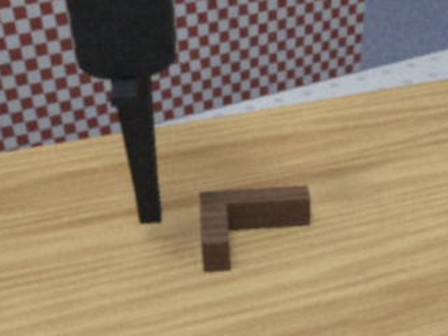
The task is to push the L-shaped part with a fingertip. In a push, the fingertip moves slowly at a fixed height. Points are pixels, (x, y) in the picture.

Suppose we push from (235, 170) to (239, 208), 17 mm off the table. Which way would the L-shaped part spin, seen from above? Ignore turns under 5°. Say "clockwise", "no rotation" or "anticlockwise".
no rotation
